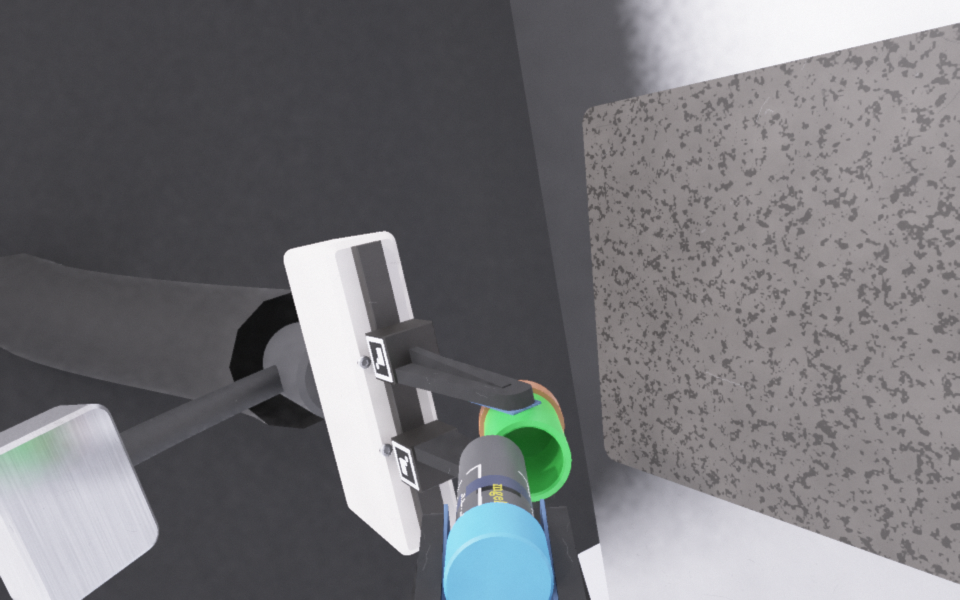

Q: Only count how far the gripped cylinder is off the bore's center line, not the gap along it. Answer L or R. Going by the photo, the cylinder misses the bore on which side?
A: L

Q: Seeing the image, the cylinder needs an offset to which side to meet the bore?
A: The right

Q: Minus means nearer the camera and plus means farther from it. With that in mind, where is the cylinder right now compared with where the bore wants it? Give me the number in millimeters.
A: -2 mm

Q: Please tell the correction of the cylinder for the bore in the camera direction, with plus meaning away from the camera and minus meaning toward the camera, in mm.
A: +2 mm

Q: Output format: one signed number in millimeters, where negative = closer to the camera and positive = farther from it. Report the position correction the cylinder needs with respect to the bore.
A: 2
